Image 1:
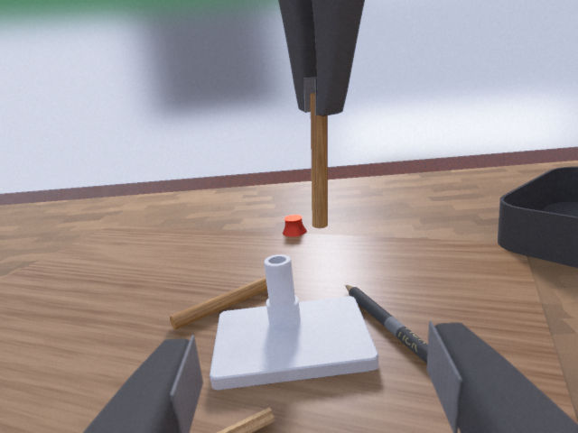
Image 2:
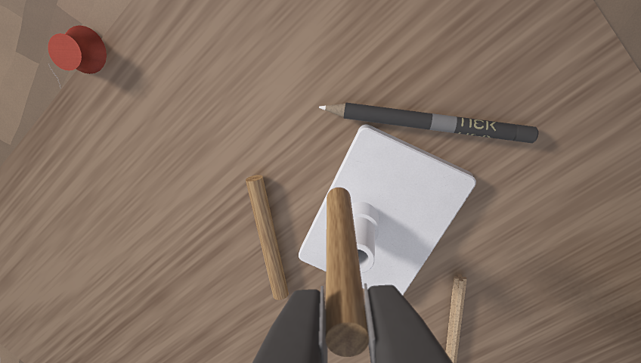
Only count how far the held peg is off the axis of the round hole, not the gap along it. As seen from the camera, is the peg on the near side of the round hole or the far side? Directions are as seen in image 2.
near

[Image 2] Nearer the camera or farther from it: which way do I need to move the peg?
Farther from it.

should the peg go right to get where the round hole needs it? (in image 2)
yes

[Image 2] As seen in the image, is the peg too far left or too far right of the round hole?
Too far left

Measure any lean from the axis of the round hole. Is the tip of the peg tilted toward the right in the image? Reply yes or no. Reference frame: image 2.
no

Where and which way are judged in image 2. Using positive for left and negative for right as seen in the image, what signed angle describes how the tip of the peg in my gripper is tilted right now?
6°

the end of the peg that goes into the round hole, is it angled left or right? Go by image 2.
left
